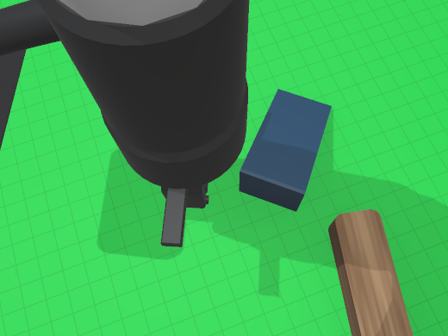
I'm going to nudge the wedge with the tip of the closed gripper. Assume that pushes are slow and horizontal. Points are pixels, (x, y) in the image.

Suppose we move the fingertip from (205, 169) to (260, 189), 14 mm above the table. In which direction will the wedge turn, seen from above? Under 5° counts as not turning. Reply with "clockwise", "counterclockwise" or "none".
counterclockwise
